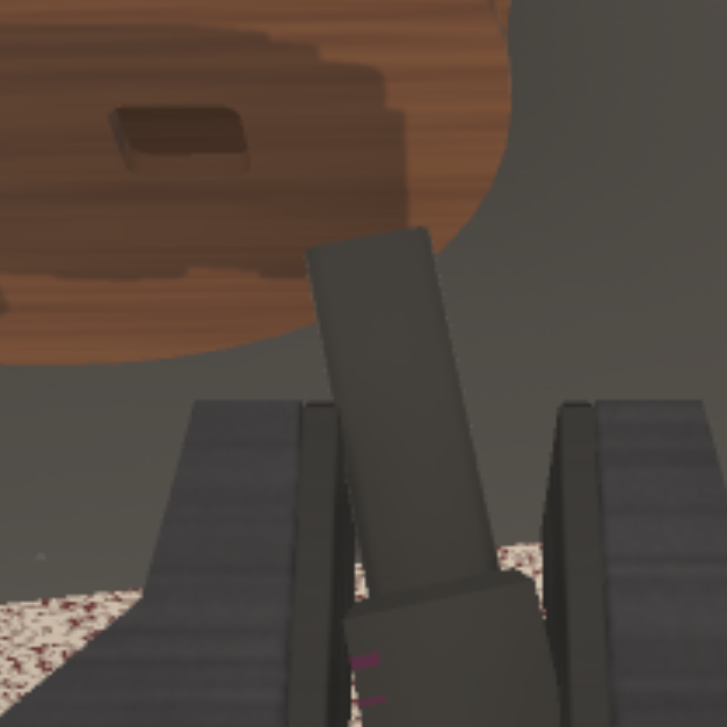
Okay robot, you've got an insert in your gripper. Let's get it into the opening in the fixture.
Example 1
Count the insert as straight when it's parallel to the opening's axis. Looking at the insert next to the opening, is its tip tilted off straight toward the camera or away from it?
Its tip is tilted off toward the camera.

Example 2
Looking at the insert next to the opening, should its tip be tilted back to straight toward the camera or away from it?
Its tip should be tilted back away from the camera.

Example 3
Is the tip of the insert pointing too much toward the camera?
Yes

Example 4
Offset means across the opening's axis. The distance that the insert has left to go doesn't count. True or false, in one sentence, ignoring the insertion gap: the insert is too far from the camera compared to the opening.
True, it is too far from the camera.

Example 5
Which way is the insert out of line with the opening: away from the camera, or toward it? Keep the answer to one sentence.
It is out of line away from the camera.

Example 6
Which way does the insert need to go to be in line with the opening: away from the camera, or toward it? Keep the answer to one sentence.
It needs to go toward the camera.

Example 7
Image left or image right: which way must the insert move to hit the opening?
Image left

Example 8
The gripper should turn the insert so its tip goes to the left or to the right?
So the tip goes to the right.
